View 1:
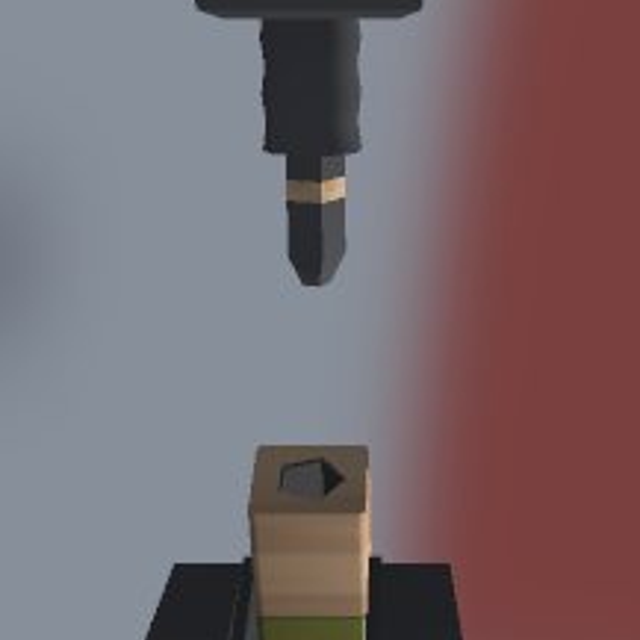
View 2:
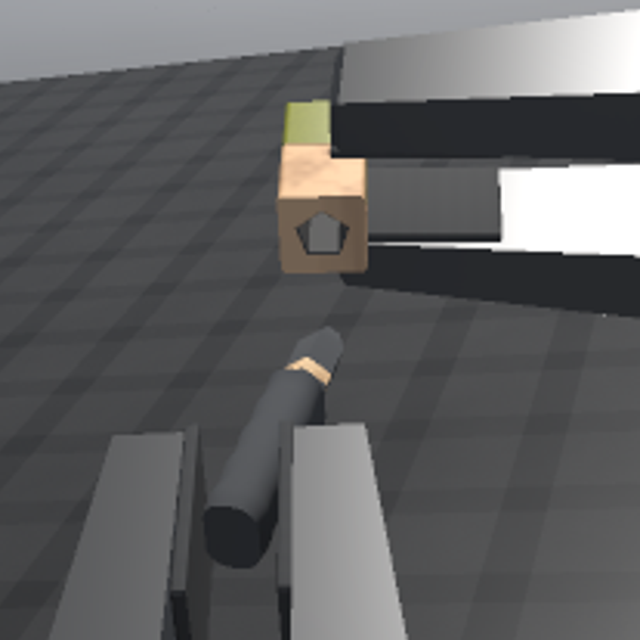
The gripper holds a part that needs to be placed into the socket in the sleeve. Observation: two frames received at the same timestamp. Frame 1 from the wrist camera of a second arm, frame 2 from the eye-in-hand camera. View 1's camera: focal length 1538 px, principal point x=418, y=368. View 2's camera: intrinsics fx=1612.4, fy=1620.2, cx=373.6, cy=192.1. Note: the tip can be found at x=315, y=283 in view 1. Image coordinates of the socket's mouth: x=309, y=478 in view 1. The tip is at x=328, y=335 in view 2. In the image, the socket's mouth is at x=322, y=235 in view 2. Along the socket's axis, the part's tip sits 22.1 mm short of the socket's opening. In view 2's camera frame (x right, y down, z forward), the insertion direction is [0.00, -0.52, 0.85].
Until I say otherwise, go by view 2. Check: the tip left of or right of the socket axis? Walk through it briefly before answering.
Tip at x=328, y=335, socket at x=322, y=235
Gap along the axis ≈ 22.1 mm
Pushed straight in, it lands at x=332, y=224
Its miss has a component of 9.4 px right
Scale that way ≈ 8.37 px/mm
Offset = 9.4 / 8.37 = 1.1 mm
=> Right

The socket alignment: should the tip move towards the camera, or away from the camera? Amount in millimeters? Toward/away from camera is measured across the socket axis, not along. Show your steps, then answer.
View 2: tip at x=328, y=335, socket at x=322, y=235
View 1: tip at x=315, y=283, socket at x=309, y=478
Let g be the gap along the axis, d the offset away from view 2's camera, and s the offset to the right in view 2
s ≈ 1.1 mm
In view 2 it looks 10.7 mm out along the axis: 0.54 g + 0.84 d = 10.7
In view 1 it looks 16.5 mm out along the axis: 0.78 g + 0.1 d - 0.61 s = 16.5
Solving: g = 22.2 mm, d = -1.5 mm
=> 1.5 mm away

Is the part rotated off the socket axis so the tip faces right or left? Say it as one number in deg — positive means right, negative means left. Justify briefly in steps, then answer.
Tip at x=328, y=335
30 mm back along its center line: x=237, y=524
If it were straight, that would be at x=321, y=531
The difference has a component of 84.4 px left
At about 10.89 px/mm, that's 84.4 / 10.89 = 7.8 mm
Its tail end leans asin(7.8 / 30) = 15° that way, so its tip points right
=> 15
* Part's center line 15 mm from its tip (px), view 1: x=311, y=106
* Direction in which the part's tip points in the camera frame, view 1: [0.00, 0.94, 0.33]
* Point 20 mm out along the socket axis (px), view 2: x=318, y=334
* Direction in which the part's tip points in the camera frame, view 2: [0.26, -0.50, 0.83]
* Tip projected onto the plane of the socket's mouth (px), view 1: x=324, y=487

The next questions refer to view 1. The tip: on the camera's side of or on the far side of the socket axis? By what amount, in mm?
1.3 mm to the camera's side
